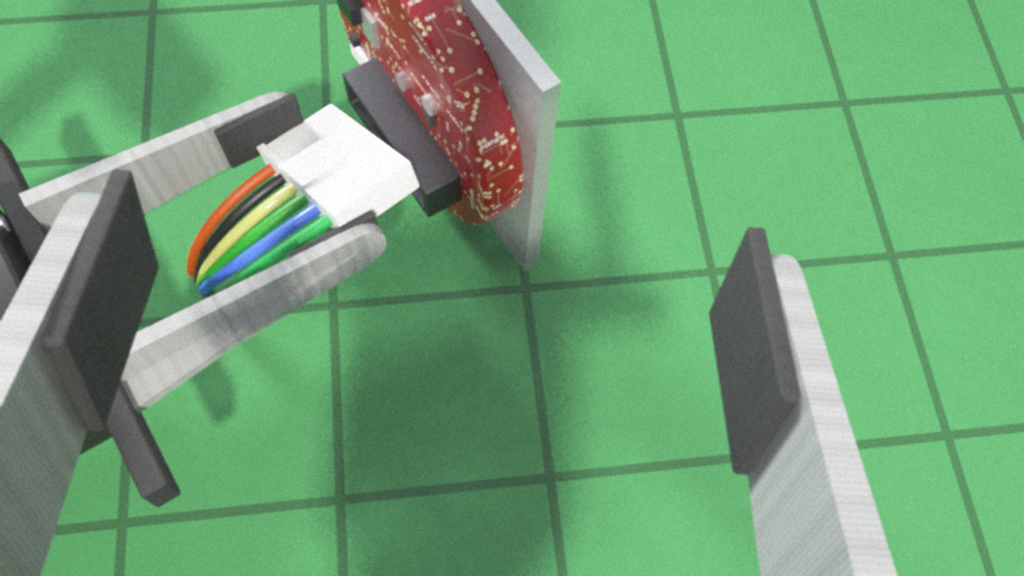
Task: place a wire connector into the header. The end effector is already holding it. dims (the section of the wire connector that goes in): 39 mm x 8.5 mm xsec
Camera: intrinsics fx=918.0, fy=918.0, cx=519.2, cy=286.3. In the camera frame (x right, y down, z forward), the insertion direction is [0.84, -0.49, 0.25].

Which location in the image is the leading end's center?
(373, 143)
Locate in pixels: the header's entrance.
(385, 145)
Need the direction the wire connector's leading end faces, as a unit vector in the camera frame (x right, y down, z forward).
[0.76, -0.58, 0.30]
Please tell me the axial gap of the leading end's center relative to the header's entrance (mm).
3
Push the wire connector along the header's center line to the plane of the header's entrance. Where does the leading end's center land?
(385, 137)
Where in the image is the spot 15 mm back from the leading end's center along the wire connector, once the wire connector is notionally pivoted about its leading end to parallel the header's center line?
(321, 170)
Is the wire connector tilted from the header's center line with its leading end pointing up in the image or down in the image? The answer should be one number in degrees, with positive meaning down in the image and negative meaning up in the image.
-6
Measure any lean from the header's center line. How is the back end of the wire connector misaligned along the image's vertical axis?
Tilted down
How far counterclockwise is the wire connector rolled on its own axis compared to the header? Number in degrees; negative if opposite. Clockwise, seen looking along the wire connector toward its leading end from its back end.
+23
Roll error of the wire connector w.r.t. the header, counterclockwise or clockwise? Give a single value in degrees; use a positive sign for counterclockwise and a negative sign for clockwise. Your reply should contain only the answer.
+23
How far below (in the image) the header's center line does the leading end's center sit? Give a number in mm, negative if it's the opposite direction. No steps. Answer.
-2
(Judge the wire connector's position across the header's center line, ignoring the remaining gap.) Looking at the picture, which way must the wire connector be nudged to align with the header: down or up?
Down
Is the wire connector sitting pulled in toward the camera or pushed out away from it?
Pulled in toward the camera, 4 mm.
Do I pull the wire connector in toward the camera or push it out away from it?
Push it out away from the camera, 4 mm.
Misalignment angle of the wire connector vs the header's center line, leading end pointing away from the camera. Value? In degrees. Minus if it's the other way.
+4
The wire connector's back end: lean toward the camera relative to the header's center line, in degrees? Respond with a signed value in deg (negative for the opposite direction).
+4
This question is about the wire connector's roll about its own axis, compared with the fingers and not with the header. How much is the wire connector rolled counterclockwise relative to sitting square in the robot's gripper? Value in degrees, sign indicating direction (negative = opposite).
+21
